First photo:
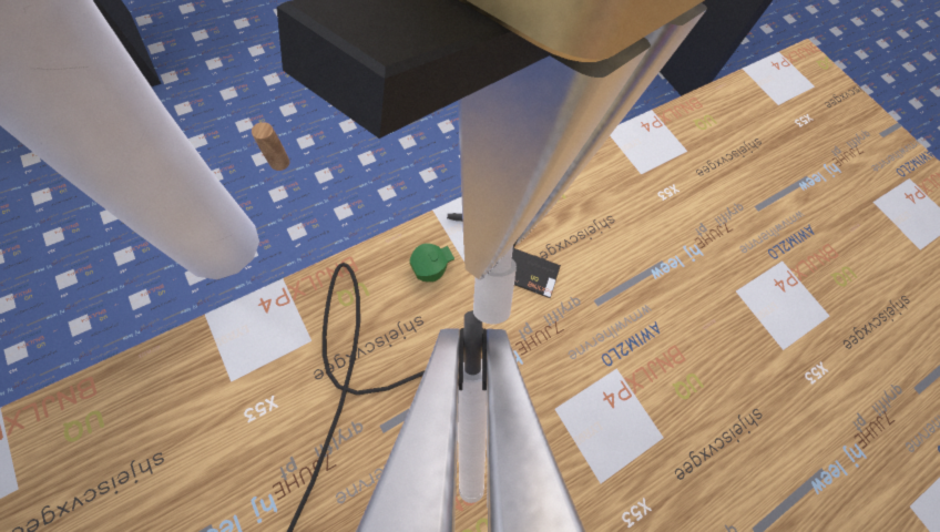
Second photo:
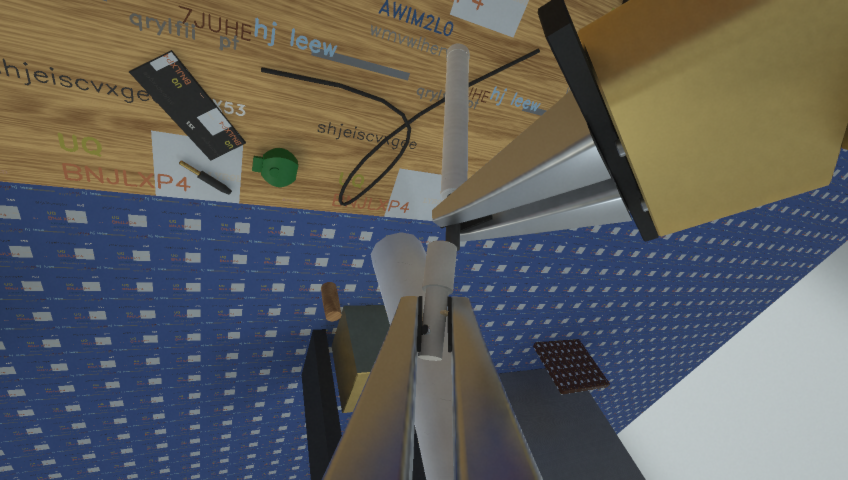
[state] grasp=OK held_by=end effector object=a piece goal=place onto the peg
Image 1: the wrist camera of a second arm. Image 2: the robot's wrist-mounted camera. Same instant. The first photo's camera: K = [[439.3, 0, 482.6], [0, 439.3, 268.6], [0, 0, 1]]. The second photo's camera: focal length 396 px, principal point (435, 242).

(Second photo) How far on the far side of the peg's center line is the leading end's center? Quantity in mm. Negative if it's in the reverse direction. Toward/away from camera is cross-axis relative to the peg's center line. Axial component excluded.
-4.0

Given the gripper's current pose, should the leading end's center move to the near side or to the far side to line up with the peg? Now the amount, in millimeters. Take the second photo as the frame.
Far side, 4.0 mm

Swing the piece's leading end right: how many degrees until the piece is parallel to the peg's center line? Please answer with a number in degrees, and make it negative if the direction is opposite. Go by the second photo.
-4
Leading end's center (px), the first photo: (491, 311)
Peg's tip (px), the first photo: (473, 317)
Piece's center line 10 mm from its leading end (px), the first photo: (494, 285)
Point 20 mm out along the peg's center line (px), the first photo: (473, 264)
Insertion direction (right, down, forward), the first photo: [-0.02, 0.78, 0.63]
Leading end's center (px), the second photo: (442, 246)
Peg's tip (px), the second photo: (452, 248)
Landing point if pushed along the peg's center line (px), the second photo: (442, 243)
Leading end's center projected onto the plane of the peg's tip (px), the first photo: (491, 314)

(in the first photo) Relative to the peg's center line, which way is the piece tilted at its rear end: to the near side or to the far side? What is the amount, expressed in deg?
Far side, 3 degrees

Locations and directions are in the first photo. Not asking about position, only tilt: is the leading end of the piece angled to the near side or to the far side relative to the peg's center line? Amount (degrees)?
Near side, 3 degrees

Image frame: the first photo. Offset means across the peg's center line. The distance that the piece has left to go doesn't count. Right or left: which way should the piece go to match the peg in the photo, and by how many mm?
Left, 5.4 mm
